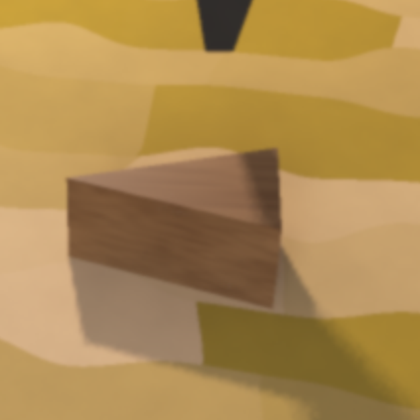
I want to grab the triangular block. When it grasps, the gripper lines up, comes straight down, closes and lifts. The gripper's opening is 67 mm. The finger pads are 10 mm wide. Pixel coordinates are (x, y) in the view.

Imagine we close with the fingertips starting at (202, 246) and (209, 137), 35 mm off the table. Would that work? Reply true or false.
true
